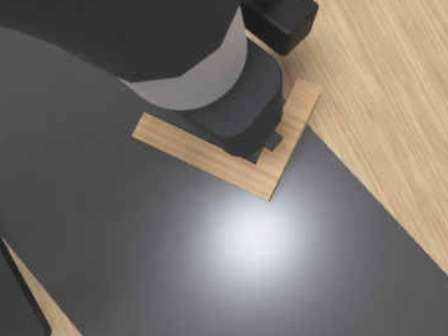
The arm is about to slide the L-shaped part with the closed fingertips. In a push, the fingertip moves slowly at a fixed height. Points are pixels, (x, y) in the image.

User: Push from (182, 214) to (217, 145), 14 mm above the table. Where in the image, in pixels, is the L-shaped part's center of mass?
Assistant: (240, 146)

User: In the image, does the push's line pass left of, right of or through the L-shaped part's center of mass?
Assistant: Left of it

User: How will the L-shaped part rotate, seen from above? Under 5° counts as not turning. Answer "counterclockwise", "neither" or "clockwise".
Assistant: clockwise
